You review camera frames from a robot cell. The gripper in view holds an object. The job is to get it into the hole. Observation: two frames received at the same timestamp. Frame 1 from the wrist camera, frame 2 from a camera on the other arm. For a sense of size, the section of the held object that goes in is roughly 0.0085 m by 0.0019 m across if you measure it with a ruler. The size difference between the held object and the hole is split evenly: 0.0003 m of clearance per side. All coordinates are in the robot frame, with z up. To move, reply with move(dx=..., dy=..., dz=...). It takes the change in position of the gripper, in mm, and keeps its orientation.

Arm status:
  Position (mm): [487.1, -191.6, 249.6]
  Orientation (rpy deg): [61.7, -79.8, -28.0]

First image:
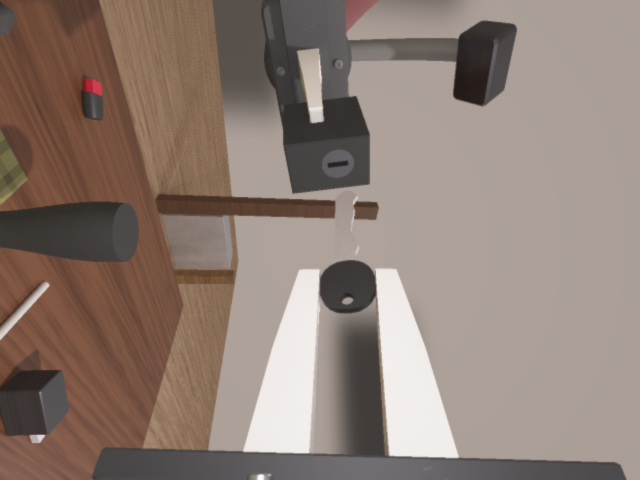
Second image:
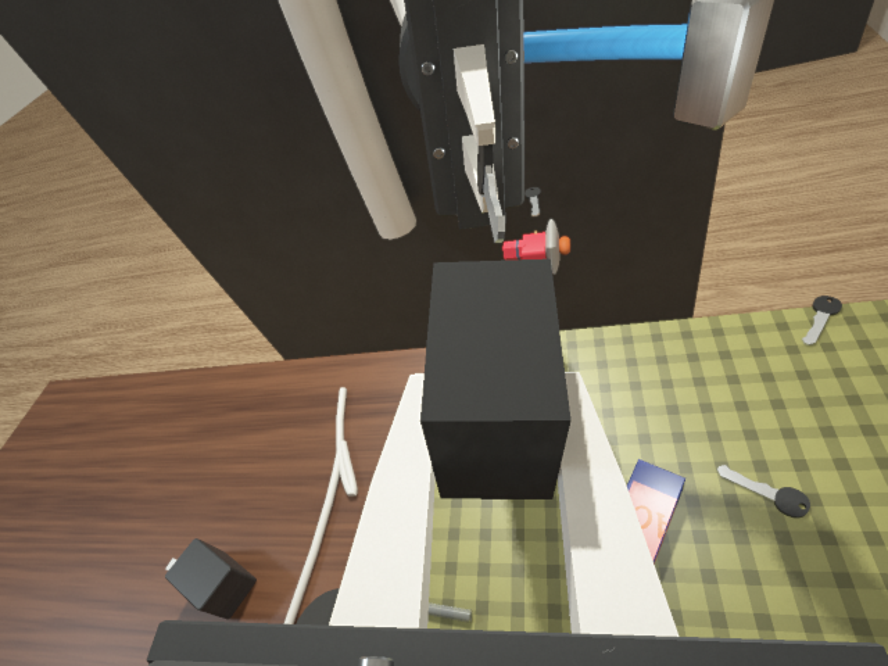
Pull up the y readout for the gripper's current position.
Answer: -191.6 mm
